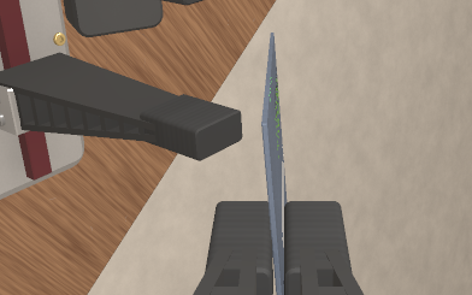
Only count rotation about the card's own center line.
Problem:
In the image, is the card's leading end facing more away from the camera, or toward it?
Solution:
Away
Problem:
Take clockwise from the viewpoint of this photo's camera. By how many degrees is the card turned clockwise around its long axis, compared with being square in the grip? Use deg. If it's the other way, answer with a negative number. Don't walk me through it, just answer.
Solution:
-4
